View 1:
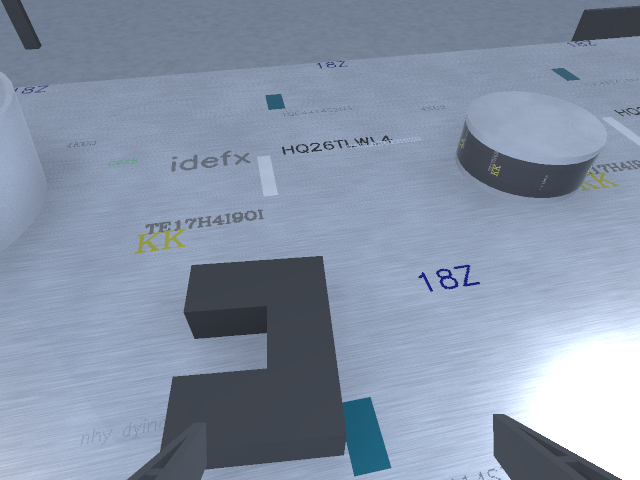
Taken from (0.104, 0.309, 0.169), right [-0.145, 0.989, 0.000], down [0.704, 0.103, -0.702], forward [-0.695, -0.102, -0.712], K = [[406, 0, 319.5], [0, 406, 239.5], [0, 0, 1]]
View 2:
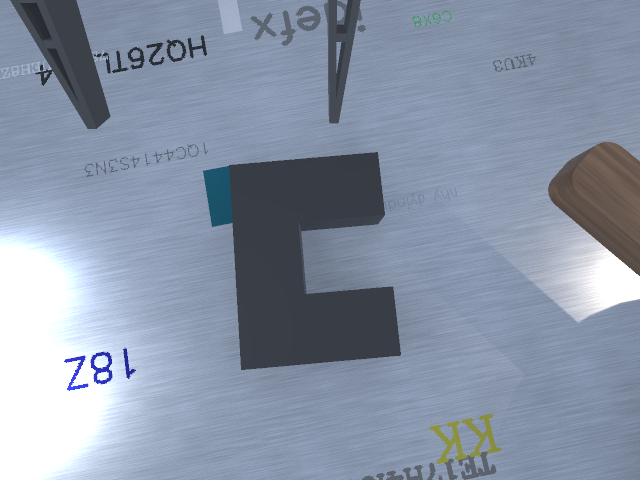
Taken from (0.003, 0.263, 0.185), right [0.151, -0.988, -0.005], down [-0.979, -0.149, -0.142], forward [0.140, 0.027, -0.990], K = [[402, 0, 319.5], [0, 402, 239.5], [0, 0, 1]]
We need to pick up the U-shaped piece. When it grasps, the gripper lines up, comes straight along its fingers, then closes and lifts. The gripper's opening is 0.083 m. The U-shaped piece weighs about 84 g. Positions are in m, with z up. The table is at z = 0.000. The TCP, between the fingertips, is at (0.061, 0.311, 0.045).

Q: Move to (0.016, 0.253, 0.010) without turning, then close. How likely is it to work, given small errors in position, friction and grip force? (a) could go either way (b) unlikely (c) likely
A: b
